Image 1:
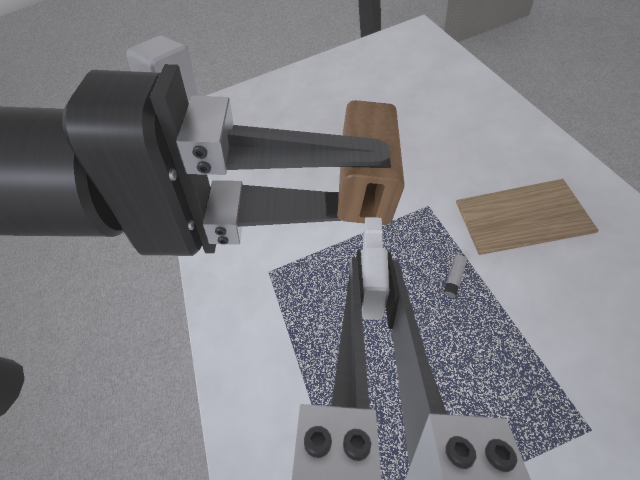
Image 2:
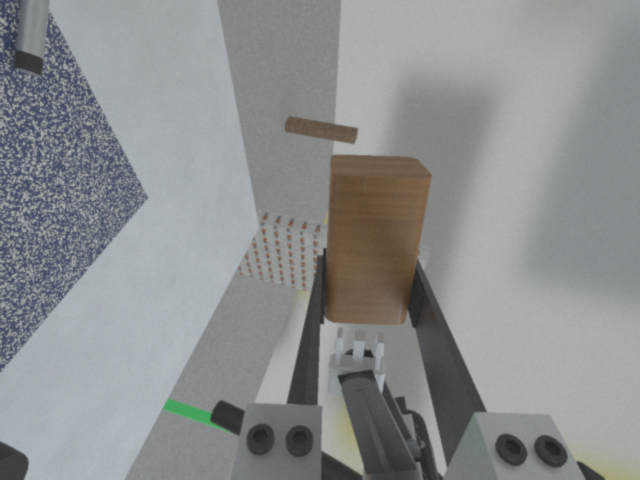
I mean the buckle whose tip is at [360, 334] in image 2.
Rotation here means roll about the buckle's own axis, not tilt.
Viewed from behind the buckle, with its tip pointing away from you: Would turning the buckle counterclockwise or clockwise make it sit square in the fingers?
clockwise
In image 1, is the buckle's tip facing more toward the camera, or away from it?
away
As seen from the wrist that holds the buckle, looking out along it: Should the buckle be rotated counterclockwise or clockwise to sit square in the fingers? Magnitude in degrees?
3.3° clockwise
